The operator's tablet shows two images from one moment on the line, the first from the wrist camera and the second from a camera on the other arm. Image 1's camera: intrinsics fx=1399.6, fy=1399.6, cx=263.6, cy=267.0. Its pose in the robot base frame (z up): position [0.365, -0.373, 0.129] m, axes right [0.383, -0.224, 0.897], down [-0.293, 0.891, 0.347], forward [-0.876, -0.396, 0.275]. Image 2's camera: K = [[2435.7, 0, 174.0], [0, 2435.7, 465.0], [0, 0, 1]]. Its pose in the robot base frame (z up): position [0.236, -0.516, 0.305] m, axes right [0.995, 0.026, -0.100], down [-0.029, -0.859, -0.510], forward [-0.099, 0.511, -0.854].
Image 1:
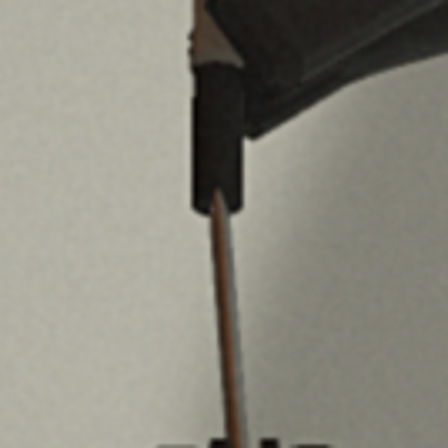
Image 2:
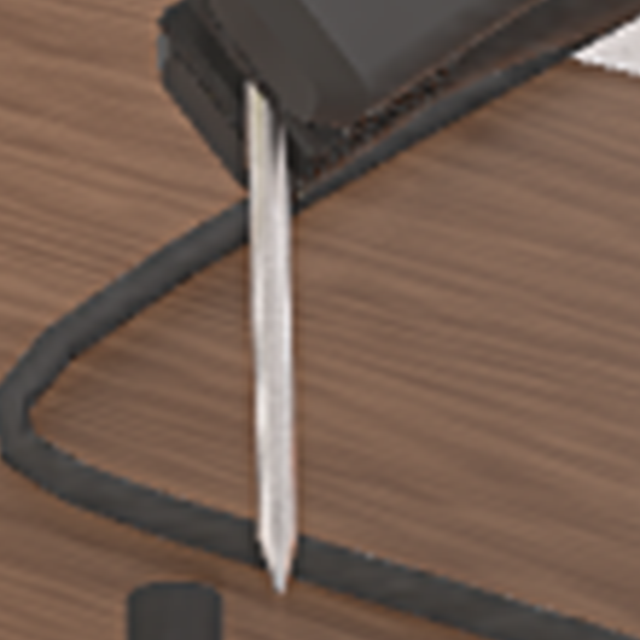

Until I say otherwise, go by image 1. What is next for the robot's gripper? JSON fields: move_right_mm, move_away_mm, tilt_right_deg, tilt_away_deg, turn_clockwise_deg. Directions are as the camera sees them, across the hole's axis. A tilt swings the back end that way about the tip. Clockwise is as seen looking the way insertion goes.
{"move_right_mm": 0.0, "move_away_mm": 7.1, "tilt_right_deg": -4, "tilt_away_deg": -2, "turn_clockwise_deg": 0}
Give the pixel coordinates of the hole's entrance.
(216, 210)
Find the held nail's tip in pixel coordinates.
(217, 189)
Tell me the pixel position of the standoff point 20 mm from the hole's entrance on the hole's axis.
(216, 376)
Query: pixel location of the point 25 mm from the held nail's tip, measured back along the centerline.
(234, 408)
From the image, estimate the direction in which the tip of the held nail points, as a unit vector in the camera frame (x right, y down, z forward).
[-0.08, -0.96, 0.27]
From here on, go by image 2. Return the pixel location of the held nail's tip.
(280, 594)
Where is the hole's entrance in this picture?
(174, 591)
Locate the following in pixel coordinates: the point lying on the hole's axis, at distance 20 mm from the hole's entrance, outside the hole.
(174, 299)
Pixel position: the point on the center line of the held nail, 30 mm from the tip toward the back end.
(267, 155)
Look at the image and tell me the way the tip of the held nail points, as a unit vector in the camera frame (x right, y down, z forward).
[0.02, 0.98, -0.20]
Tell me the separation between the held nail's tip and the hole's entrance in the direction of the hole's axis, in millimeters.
0 mm
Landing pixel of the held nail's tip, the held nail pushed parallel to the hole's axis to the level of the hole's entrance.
(280, 597)
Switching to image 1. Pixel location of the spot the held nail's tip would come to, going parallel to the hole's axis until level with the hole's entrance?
(217, 187)
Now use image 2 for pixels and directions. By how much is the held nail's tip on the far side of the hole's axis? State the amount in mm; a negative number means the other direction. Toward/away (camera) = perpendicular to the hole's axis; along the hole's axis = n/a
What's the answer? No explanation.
2
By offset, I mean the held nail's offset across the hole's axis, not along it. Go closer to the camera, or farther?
Closer.
